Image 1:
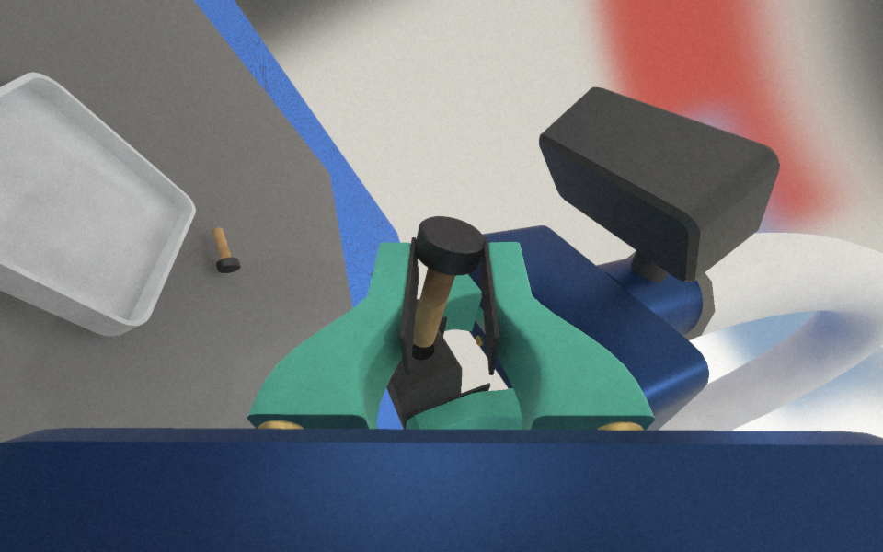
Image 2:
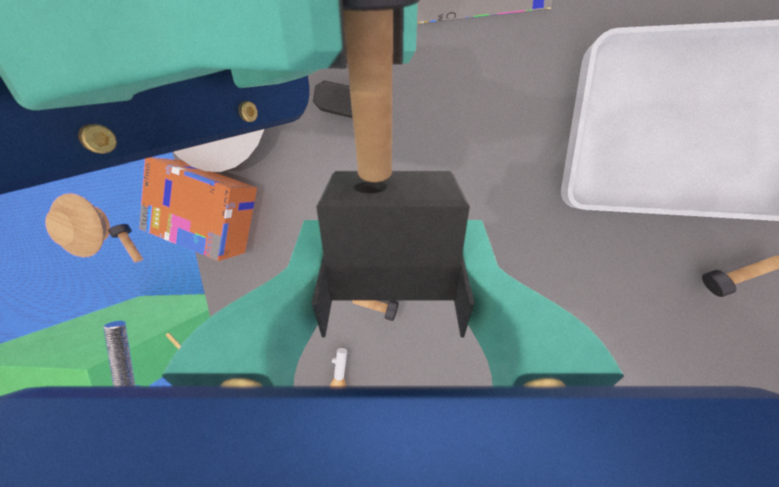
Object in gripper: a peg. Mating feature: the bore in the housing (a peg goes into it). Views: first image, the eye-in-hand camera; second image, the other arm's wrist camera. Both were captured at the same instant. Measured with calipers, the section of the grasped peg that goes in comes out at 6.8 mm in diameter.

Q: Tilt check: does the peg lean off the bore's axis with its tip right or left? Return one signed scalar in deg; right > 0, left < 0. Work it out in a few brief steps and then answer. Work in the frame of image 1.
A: Tip at (422, 338)
30 mm back along its center line: (448, 246)
If it were straight, that would be at (414, 253)
The difference has a component of 35.7 px right
At about 4.52 px/mm, that's 35.7 / 4.52 = 7.9 mm
Its tail end leans asin(7.9 / 30) = 15° that way, so its tip points left
Final answer: -15
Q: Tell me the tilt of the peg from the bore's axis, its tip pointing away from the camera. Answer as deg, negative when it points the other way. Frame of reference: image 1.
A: -6
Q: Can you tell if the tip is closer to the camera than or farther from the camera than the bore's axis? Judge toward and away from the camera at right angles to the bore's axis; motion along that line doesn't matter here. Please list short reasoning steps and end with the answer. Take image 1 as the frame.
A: Image 1: tip at (422, 338), bore at (422, 349)
Image 2: tip at (375, 171), bore at (370, 186)
Let g be the gap along the axis, d the offset away from image 1's camera, and s the offset to the right in image 1
s ≈ 0.3 mm
In image 1 it looks 3.1 mm out along the axis: 0.58 g + 0.82 d = 3.1
In image 2 it looks 3.0 mm out along the axis: 0.93 g - 0.15 d - 0.33 s = 3.0
Solving: g = 3.5 mm, d = 1.3 mm
Final answer: Farther
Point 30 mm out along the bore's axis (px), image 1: (414, 270)
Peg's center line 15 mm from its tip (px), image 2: (371, 93)
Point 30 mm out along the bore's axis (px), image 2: (362, 2)
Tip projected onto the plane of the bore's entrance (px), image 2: (375, 188)
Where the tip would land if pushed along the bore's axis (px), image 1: (422, 345)
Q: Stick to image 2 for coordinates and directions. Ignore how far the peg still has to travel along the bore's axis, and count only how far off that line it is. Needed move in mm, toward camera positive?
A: -0.8 mm
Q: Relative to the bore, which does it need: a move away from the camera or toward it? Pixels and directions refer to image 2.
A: away
